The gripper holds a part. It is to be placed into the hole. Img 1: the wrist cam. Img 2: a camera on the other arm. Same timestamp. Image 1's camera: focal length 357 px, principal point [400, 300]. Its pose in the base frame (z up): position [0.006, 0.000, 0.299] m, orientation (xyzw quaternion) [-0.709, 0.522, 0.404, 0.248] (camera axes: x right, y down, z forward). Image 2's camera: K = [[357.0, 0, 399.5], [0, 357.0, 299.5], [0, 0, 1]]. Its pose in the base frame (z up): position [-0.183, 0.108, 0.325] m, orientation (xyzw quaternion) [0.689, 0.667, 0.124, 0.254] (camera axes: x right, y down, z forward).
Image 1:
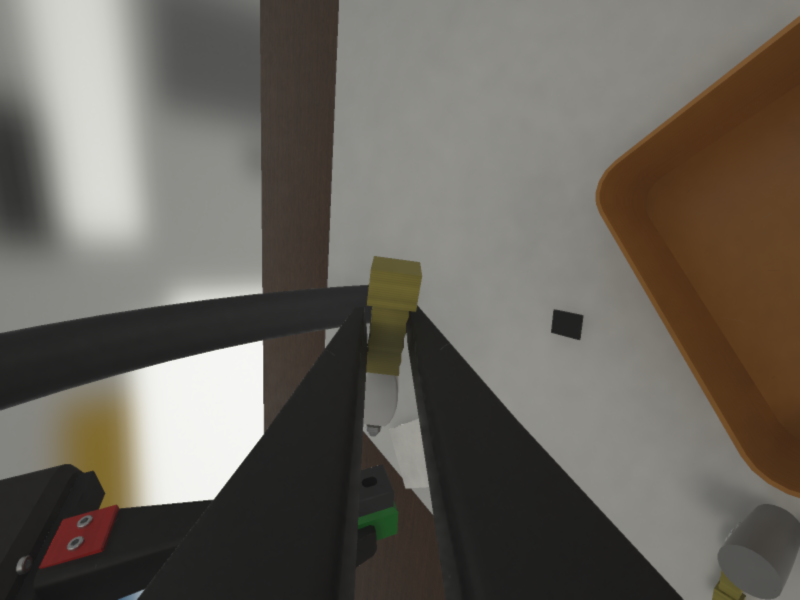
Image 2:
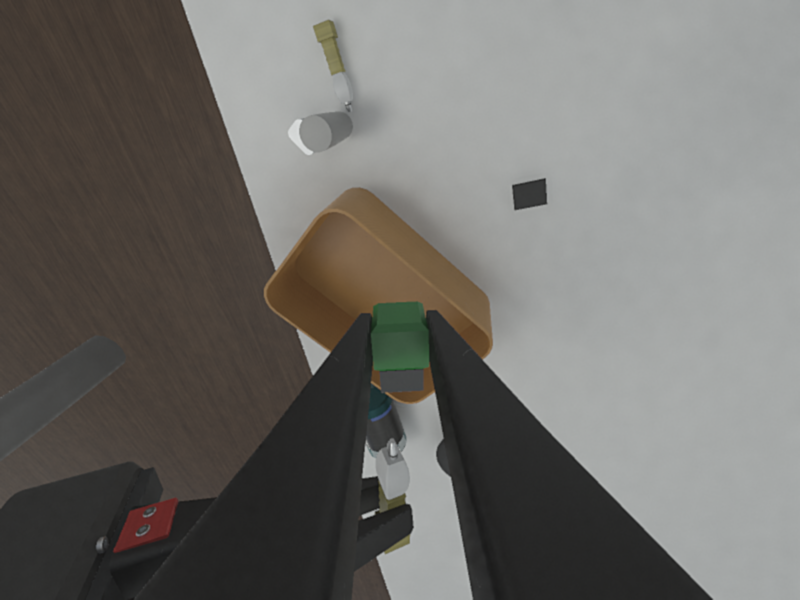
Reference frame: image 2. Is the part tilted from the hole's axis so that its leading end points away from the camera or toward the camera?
Toward

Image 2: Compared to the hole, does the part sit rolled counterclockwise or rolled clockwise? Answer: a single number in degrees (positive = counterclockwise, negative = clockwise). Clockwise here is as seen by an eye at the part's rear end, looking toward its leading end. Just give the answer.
-21
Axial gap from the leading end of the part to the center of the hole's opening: 27.0 mm

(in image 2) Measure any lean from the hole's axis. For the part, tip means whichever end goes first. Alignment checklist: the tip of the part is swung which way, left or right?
right
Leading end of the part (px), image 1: [372, 434]
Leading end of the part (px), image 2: [392, 440]
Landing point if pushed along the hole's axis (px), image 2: [388, 379]
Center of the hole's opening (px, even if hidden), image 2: [401, 377]

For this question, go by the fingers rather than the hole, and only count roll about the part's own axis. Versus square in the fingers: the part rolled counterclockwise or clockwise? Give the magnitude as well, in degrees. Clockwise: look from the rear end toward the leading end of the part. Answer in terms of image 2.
Clockwise, 3°
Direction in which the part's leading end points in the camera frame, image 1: [-0.14, 0.90, 0.40]
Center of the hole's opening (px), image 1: [369, 481]

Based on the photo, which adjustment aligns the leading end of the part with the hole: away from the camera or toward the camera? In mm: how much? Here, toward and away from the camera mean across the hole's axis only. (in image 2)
Away, 0.3 mm
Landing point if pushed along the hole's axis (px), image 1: [371, 491]
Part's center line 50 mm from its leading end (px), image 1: [391, 299]
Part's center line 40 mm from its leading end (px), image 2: [392, 506]

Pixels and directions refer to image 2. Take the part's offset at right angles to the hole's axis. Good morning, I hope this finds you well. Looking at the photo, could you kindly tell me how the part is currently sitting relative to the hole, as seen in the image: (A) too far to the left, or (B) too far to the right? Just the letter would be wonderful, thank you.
A

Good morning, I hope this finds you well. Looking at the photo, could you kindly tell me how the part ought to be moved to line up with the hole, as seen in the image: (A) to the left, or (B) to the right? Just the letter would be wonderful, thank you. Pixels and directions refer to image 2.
B
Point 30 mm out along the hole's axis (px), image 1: [370, 418]
